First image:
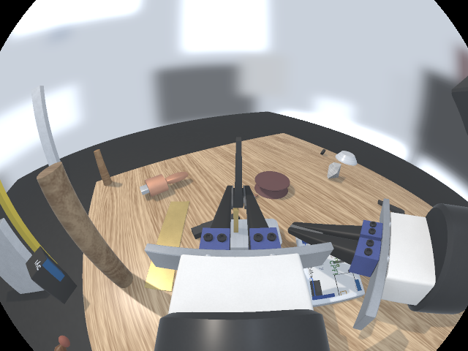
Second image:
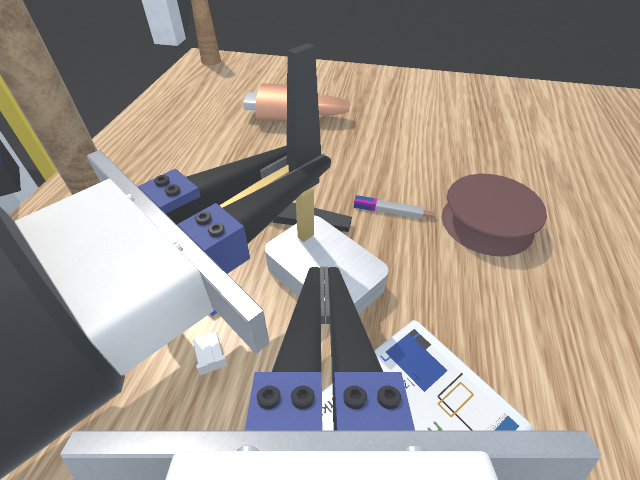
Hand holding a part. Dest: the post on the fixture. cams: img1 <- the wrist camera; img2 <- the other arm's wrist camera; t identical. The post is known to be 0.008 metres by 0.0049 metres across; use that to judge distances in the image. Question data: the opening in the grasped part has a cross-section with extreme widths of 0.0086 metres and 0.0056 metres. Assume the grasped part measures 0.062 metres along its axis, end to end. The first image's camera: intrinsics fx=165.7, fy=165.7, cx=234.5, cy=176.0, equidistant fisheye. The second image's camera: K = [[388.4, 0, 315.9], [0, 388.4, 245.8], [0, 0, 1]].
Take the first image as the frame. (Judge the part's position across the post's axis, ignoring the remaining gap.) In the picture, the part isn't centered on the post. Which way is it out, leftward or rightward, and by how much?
Rightward, 2.1 mm

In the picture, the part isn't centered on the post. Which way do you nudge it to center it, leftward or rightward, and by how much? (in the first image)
Leftward, 2.1 mm

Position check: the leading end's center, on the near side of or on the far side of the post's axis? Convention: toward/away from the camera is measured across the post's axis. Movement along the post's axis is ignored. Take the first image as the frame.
Near side

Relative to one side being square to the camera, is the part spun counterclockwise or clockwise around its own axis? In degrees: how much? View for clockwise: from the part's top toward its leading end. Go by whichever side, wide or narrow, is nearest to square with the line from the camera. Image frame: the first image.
Hard to tell from this view: somewhere between 22 degrees clockwise and 6 degrees counterclockwise. A closer look or another angle would help.
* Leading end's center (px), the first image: x=238, y=203
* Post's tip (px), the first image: x=235, y=207
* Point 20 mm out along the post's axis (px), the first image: x=236, y=190
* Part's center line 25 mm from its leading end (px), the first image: x=238, y=181
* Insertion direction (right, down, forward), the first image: [0.00, 0.86, 0.51]
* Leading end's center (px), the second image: x=304, y=183
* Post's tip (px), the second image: x=304, y=189
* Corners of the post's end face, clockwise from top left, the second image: x=298, y=191, x=306, y=186, x=310, y=188, x=302, y=193
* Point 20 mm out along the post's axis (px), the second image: x=303, y=155
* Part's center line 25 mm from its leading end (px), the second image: x=303, y=137
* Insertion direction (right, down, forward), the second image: [0.00, 0.67, 0.74]
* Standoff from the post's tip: 0.0057 m
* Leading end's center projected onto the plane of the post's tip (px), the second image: x=304, y=193
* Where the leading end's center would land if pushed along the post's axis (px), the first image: x=238, y=208
